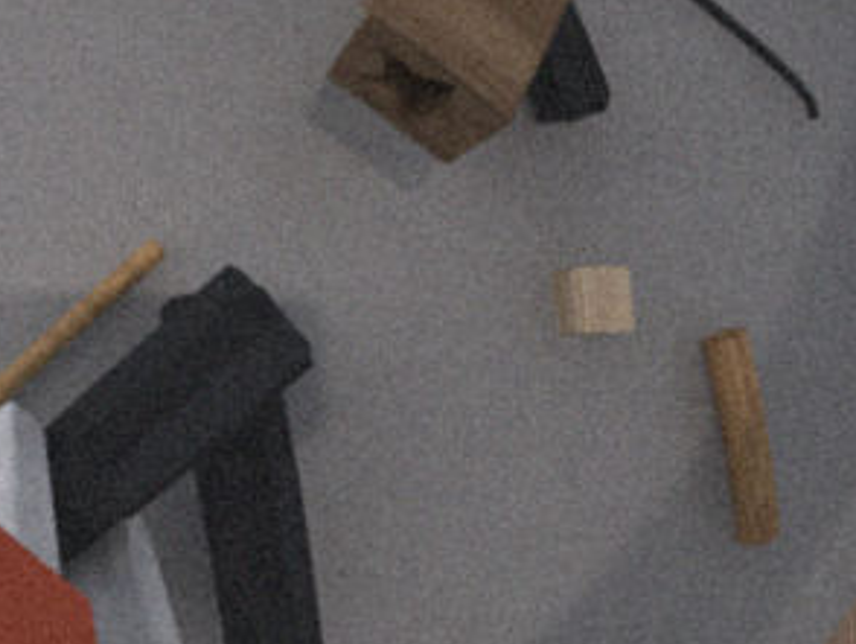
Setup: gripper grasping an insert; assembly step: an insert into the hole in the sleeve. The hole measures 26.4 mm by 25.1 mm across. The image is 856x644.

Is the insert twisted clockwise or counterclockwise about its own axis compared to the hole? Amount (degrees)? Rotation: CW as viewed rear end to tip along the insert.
Clockwise, 20°

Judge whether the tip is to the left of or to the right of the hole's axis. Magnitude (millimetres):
Left, 0.1 mm

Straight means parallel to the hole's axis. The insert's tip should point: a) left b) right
a

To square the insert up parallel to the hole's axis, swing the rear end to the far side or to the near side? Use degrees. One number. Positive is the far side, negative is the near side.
-8

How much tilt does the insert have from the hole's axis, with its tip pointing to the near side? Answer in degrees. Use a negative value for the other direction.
8
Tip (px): (279, 312)
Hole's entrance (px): (413, 95)
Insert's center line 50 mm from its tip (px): (85, 479)
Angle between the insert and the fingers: 90°

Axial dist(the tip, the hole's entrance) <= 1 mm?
No
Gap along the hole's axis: 56.5 mm
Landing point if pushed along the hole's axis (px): (413, 95)
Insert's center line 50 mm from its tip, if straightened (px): (130, 530)
